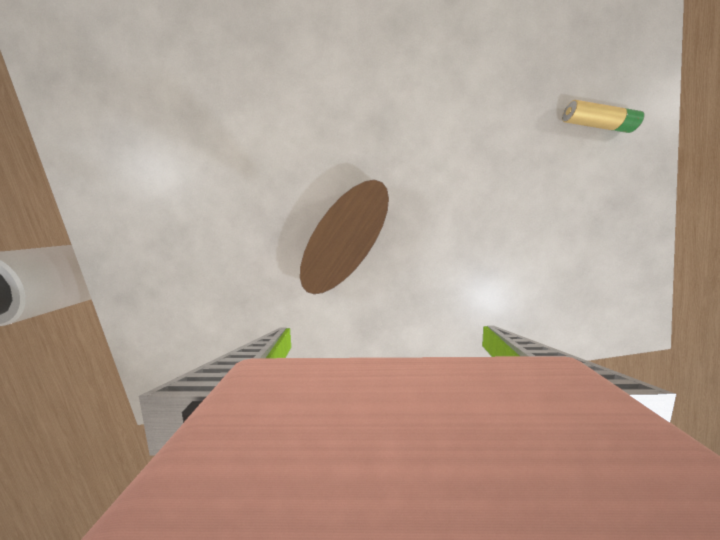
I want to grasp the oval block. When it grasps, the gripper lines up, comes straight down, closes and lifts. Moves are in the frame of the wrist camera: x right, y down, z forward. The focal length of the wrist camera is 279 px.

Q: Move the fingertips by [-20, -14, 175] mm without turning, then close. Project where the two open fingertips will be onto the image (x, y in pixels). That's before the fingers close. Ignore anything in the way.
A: [311, 289] and [398, 288]

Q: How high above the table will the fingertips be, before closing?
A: 20 mm

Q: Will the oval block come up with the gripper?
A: No
